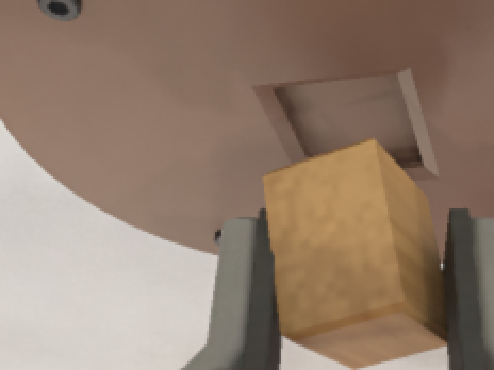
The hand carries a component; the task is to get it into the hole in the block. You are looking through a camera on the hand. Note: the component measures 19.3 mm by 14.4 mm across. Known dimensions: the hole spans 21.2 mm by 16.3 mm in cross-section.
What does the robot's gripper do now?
Swing the component's tail end 11° left and 6° towards the camera, pivoting on its leading end. Twist it 10° clockwise, as seen from its tail end. Move the component 3.9 mm away from the camera. Then push it straight in.
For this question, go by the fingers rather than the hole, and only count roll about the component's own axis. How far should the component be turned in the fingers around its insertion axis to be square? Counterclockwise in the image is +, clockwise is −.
-22°
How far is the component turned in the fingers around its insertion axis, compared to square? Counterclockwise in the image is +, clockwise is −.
22°
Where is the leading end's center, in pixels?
(348, 181)
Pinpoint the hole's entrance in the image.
(352, 135)
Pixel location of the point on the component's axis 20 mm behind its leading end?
(374, 335)
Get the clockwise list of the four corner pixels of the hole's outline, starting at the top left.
(271, 94), (397, 80), (424, 172), (315, 182)
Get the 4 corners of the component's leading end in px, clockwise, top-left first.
(270, 171), (369, 137), (418, 191), (331, 218)
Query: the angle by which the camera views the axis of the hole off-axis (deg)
54°
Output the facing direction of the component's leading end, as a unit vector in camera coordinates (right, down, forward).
[-0.15, -0.88, 0.45]
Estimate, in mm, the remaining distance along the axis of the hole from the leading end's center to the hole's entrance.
9.9 mm
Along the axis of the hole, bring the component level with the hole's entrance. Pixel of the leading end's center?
(352, 118)
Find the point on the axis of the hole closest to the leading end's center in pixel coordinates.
(349, 198)
